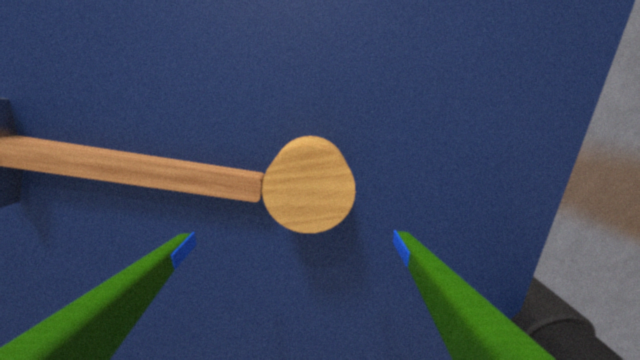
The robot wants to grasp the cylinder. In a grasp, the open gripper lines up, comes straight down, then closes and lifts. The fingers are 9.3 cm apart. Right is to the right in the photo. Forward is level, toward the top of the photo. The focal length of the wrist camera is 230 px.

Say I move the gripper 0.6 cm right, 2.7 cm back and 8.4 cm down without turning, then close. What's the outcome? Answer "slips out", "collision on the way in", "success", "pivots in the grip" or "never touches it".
slips out
